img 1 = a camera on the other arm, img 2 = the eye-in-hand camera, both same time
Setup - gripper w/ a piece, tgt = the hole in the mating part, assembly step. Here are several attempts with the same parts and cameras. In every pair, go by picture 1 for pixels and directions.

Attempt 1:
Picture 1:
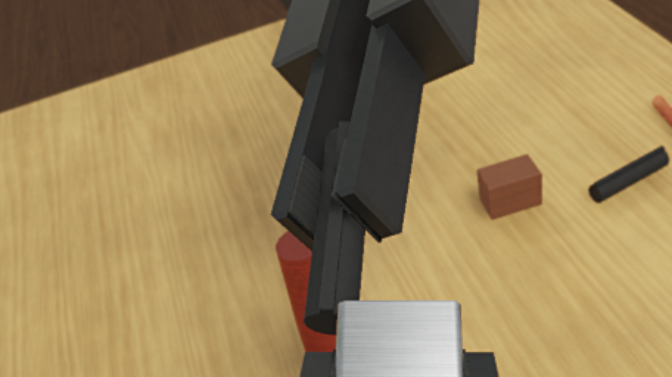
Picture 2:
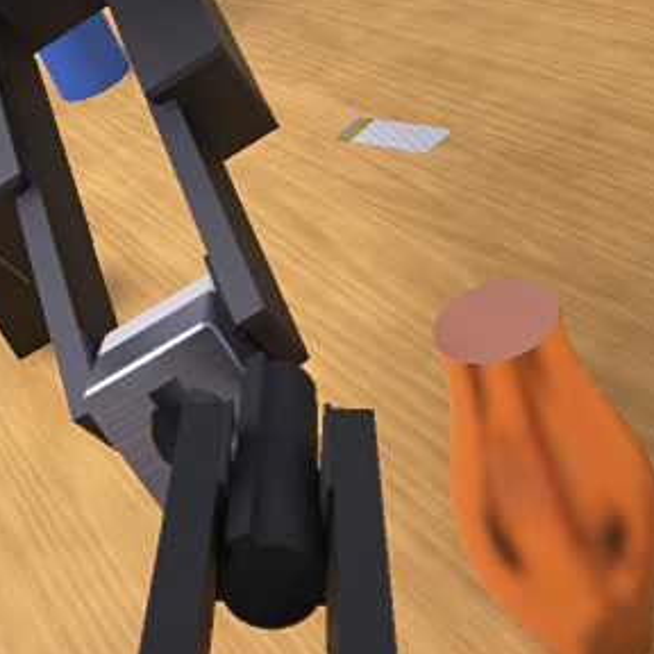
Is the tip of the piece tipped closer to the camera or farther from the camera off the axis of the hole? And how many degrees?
Closer, 1°
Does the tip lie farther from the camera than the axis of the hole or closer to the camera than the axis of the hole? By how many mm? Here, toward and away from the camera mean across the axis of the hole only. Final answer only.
Farther, 2.0 mm
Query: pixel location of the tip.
(330, 324)
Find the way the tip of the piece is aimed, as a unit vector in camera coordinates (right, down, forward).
[-0.05, 0.88, -0.46]

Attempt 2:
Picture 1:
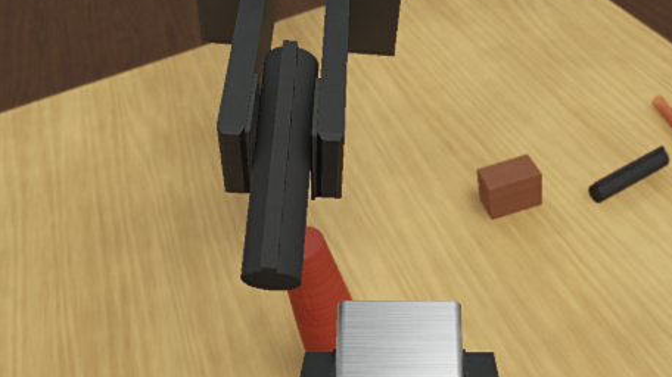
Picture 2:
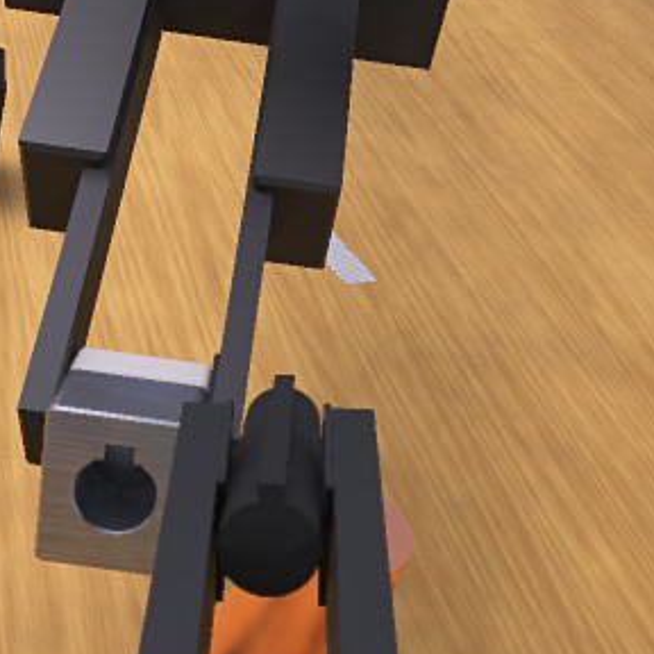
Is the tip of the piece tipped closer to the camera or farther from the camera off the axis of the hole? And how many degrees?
Farther, 8°
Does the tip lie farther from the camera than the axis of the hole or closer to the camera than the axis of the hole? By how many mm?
Closer, 13.0 mm
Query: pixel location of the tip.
(270, 282)
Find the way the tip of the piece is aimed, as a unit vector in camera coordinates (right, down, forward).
[-0.03, 0.95, -0.32]

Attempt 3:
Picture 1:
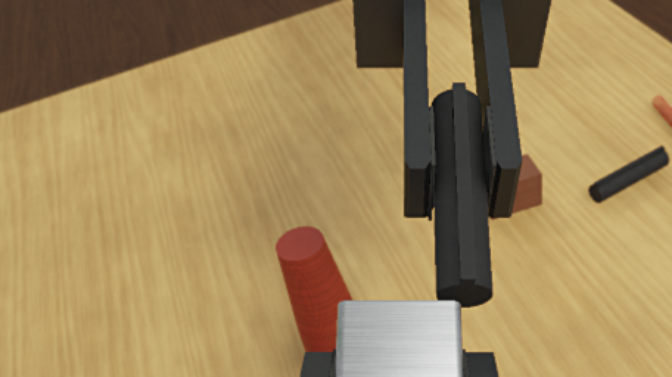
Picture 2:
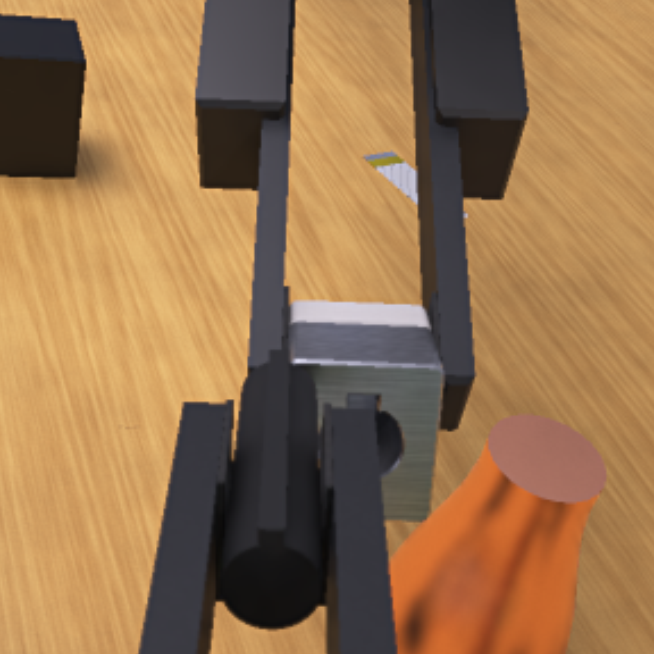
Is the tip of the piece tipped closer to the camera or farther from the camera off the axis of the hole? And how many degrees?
0°
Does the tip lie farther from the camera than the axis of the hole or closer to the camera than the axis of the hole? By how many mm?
Closer, 7.5 mm
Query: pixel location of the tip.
(464, 296)
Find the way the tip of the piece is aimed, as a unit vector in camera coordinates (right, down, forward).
[0.00, 0.89, -0.45]

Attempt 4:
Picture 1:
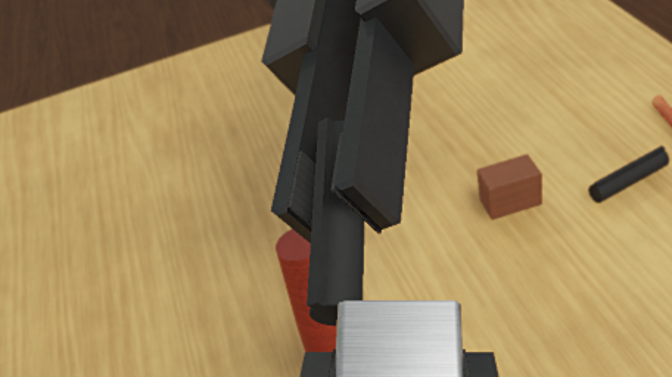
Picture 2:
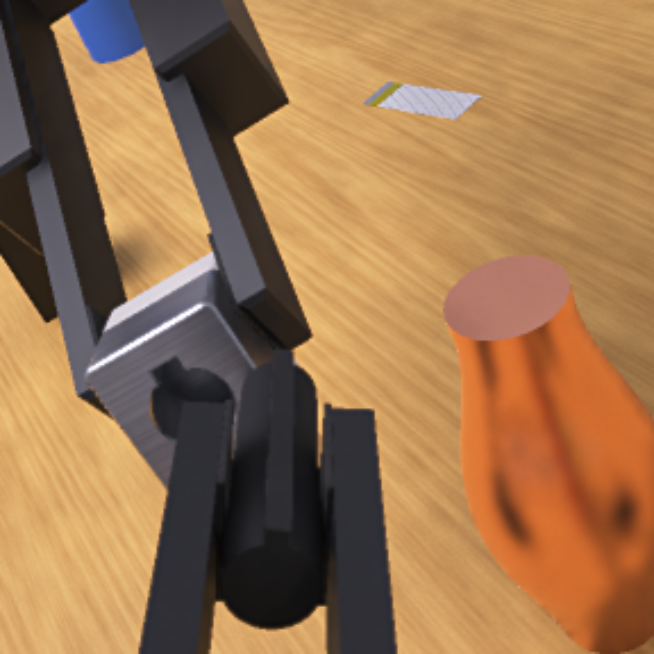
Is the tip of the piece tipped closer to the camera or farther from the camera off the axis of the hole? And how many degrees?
0°
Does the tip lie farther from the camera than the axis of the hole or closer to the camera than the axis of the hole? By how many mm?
Farther, 3.6 mm
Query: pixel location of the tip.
(336, 316)
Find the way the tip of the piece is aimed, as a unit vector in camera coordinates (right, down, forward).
[0.00, 0.89, -0.45]
